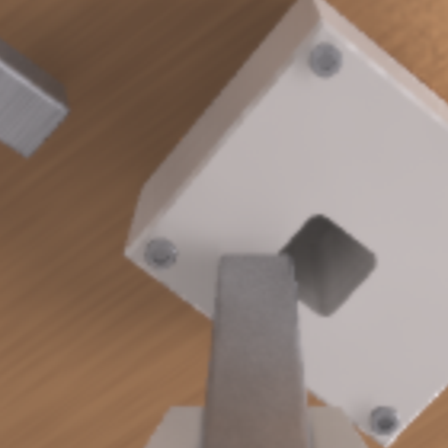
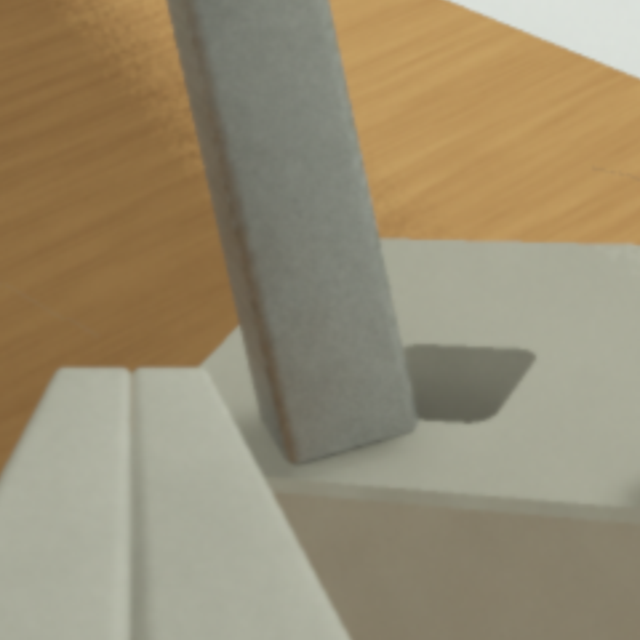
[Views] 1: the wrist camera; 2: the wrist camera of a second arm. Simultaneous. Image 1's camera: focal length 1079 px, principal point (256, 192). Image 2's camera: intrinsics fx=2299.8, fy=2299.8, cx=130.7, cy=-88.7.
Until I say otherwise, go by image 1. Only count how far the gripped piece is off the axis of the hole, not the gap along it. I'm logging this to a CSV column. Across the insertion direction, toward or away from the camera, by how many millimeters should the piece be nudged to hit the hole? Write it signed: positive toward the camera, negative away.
2.9
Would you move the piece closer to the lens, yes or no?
Yes
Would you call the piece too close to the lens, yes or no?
No
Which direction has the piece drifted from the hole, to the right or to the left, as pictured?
It has drifted to the left.
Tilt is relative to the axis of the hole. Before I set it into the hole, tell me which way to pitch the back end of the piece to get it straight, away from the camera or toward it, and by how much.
Away from the camera by 2.7°
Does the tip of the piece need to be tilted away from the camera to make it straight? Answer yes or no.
no
